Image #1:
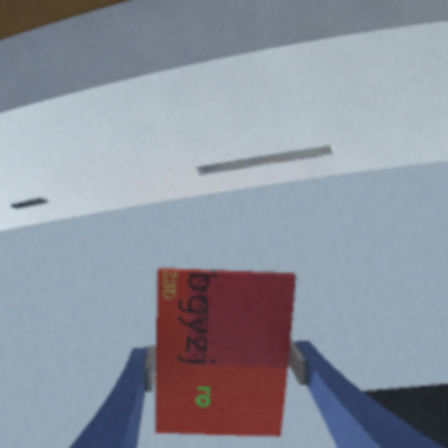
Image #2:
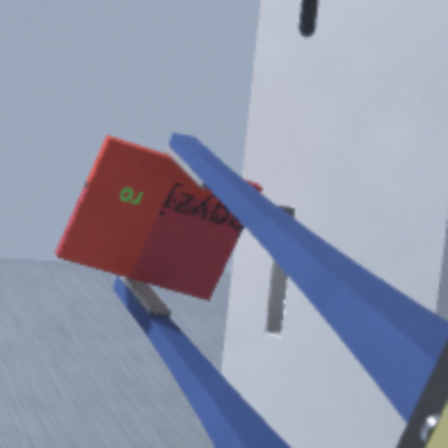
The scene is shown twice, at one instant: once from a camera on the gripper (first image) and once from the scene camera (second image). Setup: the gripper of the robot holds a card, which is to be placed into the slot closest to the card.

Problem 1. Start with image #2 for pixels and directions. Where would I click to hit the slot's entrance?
(279, 271)

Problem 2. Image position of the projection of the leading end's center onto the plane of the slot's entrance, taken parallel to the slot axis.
(294, 236)

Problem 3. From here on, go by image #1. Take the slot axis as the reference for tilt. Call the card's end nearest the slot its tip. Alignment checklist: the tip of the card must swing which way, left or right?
left

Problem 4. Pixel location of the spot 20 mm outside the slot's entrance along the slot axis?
(271, 264)

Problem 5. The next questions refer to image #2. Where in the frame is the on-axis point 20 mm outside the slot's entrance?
(222, 279)

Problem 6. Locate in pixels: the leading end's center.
(234, 243)

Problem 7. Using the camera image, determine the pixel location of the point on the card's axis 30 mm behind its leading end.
(91, 199)

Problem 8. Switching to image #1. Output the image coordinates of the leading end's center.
(226, 271)

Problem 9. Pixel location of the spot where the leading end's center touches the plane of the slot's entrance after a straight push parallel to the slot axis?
(221, 161)

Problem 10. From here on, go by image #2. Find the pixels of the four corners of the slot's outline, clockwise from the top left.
(279, 205), (294, 208), (280, 336), (265, 332)

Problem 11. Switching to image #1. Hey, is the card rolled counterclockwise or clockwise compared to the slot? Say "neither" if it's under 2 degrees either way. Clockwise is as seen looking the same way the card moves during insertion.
Clockwise

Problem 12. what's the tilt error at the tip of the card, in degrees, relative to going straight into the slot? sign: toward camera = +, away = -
+33°

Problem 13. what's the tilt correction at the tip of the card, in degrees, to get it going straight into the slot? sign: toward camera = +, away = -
-33°

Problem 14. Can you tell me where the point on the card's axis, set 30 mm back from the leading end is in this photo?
(218, 424)

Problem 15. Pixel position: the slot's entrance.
(263, 160)

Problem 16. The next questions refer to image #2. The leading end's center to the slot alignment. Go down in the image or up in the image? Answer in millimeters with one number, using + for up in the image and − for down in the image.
-6
